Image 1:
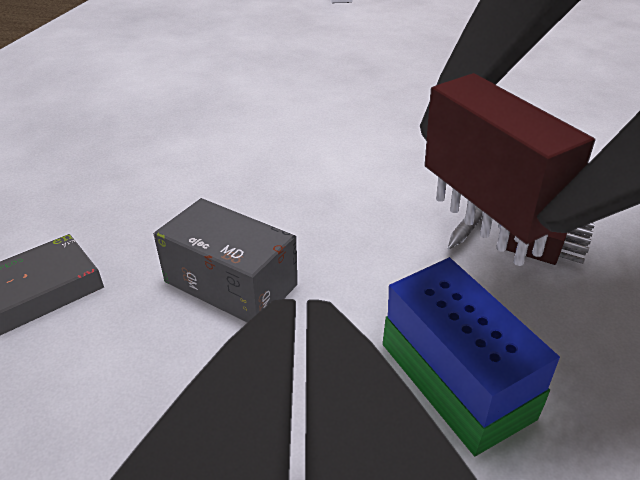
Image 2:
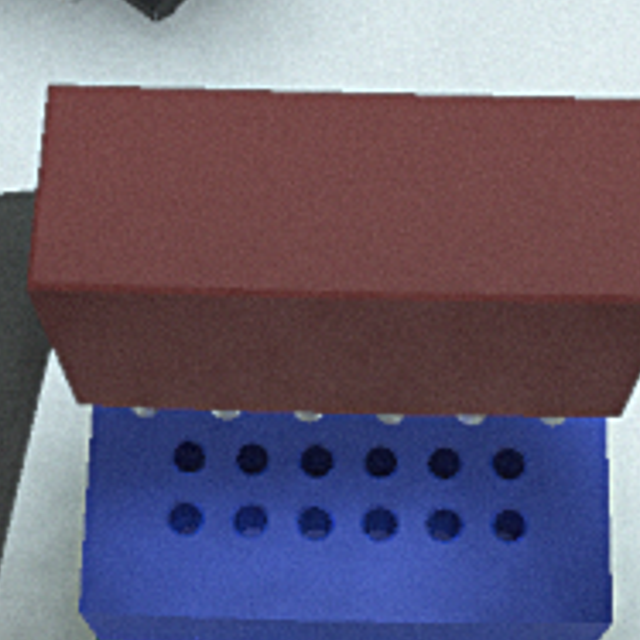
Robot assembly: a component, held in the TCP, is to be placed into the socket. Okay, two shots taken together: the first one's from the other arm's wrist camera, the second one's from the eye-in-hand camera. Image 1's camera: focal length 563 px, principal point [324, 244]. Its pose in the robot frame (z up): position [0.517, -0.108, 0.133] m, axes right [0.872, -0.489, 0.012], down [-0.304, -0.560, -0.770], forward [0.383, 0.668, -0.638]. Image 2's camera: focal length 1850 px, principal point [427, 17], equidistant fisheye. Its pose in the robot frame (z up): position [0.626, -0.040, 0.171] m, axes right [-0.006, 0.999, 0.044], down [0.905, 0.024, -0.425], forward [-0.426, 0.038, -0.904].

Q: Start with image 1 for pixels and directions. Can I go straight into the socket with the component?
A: Yes. It's lined up and straight, so slide it straight in.
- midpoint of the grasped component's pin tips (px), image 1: [485, 224]
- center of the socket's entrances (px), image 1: [468, 318]
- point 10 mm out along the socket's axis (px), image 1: [473, 291]
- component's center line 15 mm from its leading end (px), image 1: [496, 167]
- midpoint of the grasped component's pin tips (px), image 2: [350, 369]
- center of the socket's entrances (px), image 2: [348, 491]
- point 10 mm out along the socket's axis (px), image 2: [348, 457]
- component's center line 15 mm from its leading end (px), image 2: [351, 284]
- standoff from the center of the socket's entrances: 31.2 mm
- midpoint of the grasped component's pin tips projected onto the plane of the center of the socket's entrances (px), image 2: [347, 492]
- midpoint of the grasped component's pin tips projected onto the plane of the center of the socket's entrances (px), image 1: [468, 318]
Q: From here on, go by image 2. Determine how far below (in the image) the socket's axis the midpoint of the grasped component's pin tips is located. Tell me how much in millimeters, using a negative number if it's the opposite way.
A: 0.1
